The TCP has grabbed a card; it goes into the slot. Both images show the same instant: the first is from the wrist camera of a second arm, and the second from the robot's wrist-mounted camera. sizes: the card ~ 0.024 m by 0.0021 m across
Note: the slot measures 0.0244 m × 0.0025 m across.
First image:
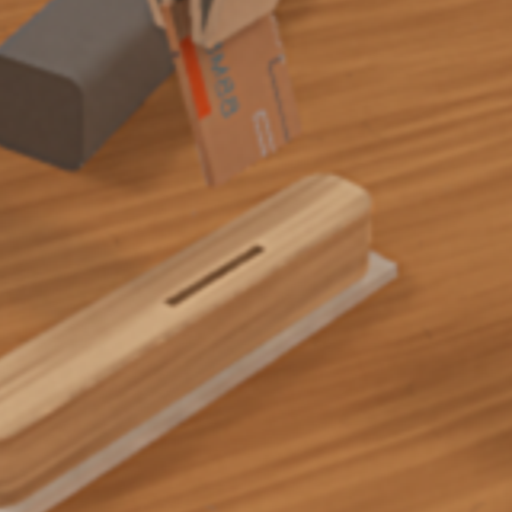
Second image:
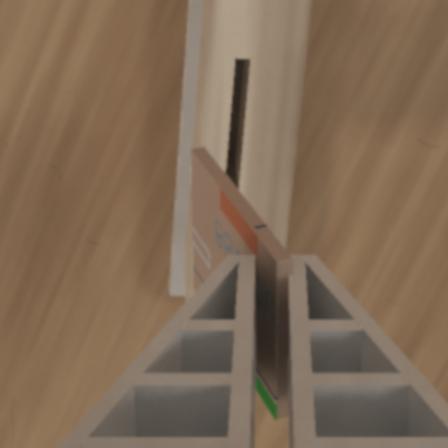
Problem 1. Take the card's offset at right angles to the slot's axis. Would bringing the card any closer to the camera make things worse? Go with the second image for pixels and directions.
No
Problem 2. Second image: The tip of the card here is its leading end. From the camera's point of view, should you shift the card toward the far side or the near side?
The near side
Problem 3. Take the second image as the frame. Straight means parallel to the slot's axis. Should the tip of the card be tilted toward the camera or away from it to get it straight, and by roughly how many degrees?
Away from the camera, 3.4°
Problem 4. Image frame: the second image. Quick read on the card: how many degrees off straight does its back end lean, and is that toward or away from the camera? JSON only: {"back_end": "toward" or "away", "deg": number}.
{"back_end": "away", "deg": 3.4}
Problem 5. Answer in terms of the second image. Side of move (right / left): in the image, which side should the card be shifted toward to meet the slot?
Right
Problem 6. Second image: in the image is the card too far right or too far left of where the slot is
too far left
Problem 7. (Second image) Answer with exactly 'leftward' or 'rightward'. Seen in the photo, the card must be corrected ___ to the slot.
rightward
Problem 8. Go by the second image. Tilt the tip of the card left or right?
Right
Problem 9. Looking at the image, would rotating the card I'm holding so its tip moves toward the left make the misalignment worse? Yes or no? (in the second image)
Yes
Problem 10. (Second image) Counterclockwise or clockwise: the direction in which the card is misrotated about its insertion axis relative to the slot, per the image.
counterclockwise
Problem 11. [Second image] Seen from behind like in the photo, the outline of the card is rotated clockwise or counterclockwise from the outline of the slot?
counterclockwise
